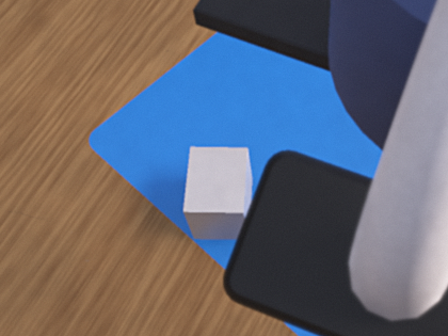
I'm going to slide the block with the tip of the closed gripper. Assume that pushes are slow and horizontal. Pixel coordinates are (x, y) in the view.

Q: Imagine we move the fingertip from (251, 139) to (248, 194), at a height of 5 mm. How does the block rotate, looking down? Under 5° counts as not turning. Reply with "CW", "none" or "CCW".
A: CW
